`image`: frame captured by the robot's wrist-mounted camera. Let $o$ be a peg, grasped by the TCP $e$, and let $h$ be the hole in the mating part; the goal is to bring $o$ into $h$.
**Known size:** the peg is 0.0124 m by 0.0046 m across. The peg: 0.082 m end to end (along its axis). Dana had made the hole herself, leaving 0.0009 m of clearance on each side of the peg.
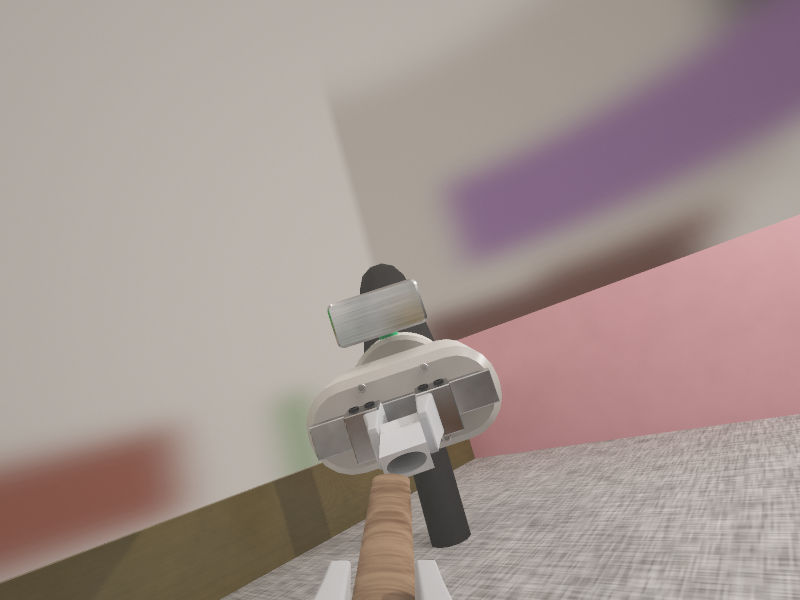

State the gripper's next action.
Tilt the peg's tail end 2.0° right, pivoting on its leading end. Roll it 18.9° counterclockwise, as seen from its tail end. Shift the peg 5.8 mm right and 4.2 mm toward the camera. Then guide it straight in.
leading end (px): (391, 480)
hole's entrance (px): (406, 463)
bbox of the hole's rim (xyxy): [386, 451, 426, 474]
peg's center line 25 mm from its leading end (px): (388, 516)
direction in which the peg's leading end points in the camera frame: [0.00, 0.04, 1.00]
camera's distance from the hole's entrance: 15.2 cm
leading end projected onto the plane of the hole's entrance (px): (390, 477)
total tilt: 2.0°
